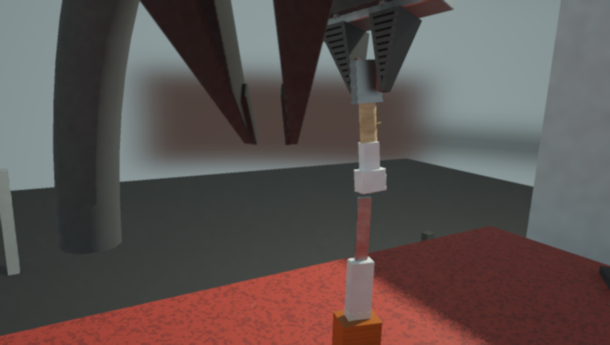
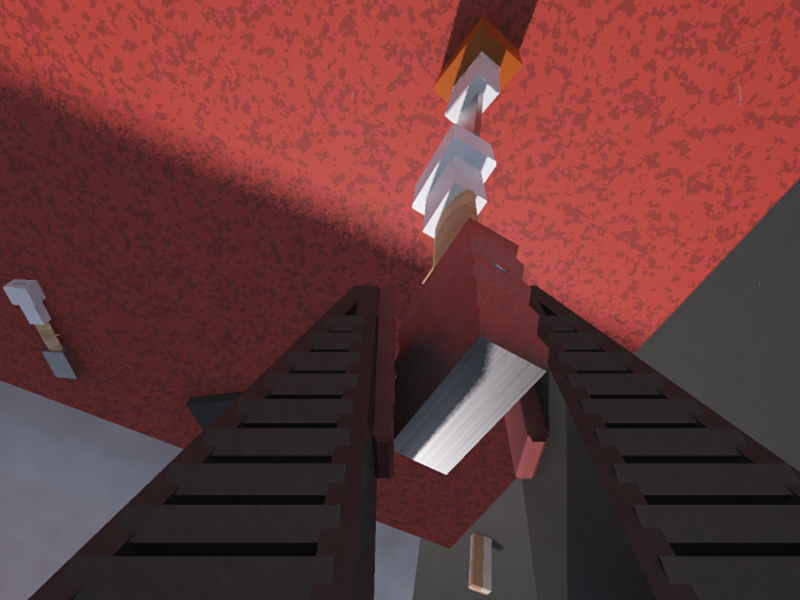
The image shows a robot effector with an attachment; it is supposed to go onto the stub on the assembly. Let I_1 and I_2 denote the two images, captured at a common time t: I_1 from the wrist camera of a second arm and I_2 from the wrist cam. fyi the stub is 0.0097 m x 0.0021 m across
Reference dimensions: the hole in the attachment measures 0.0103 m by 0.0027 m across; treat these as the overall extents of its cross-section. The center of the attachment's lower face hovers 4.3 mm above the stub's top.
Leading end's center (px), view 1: x=370, y=190
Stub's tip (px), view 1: x=364, y=196
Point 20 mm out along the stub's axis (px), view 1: x=366, y=168
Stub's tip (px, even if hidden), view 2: x=463, y=148
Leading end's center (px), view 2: x=452, y=166
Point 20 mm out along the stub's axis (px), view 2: x=458, y=176
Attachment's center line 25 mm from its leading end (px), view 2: x=453, y=201
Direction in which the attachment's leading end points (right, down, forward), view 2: [0.08, -0.52, 0.85]
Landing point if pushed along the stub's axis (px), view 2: x=453, y=160
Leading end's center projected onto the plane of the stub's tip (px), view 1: x=370, y=196
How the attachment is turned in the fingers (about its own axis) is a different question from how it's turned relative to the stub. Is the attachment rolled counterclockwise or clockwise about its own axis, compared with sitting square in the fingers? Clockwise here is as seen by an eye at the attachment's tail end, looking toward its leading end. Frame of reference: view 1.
Clockwise
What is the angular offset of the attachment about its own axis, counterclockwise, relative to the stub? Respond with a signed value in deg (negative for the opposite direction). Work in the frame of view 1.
8
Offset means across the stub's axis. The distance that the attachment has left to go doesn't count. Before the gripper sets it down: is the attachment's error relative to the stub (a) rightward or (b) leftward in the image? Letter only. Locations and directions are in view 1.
a
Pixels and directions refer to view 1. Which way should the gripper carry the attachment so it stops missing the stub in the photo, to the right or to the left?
It should carry it to the left.
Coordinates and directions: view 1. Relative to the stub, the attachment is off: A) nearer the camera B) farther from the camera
B
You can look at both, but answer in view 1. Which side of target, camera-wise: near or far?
Far.
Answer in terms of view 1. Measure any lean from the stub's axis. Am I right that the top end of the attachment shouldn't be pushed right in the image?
No
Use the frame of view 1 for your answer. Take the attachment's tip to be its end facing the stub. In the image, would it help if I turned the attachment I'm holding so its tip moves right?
No
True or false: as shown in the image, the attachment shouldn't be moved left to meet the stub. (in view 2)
True
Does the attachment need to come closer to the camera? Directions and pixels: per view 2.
Yes.
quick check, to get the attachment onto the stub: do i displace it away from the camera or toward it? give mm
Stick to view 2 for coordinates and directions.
toward the camera, 3.6 mm
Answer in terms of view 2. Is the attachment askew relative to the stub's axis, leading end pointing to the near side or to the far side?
Far side
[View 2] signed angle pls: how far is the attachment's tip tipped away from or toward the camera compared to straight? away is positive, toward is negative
+4°
